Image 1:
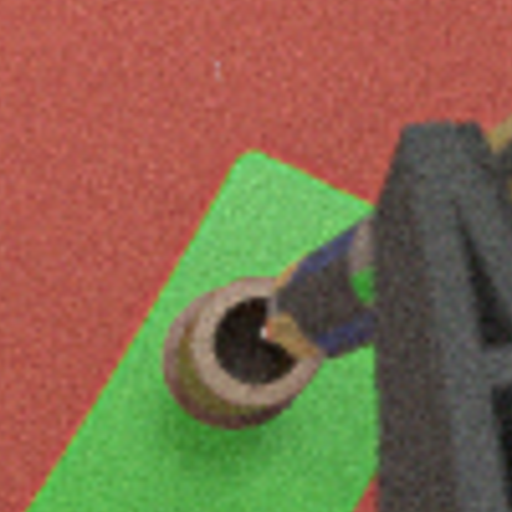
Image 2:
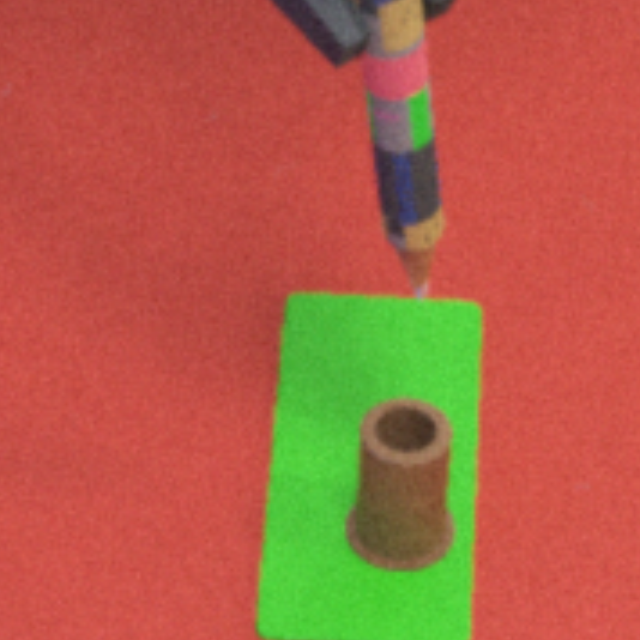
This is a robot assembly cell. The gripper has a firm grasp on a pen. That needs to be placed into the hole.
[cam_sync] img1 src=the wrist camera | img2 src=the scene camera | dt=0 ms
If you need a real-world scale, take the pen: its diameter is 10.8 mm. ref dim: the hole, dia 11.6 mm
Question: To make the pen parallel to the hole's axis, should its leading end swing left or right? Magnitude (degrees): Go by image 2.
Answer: 6.5° left
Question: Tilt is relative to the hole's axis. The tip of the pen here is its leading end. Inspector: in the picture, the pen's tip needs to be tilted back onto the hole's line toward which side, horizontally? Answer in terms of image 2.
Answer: Left
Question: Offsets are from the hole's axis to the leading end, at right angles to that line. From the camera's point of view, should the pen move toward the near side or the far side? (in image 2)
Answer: Toward the near side.
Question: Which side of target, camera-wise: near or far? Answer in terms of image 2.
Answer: Far.
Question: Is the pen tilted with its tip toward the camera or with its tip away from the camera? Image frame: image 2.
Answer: It's tilted 6.5° with its tip away from the camera.
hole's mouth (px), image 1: (259, 341)
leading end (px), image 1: (268, 334)
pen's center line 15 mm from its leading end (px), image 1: (309, 314)
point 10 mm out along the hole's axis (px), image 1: (268, 334)
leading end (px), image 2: (421, 298)
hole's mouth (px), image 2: (406, 429)
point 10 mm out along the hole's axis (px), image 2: (408, 391)
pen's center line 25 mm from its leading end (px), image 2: (410, 204)
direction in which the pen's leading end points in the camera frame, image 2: [0.10, 0.55, 0.83]
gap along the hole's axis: 30.9 mm
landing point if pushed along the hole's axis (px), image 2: (413, 419)
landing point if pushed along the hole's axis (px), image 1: (238, 355)
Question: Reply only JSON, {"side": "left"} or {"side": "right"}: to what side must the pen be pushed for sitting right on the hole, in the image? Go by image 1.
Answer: {"side": "right"}
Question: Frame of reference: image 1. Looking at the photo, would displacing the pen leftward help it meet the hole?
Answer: No
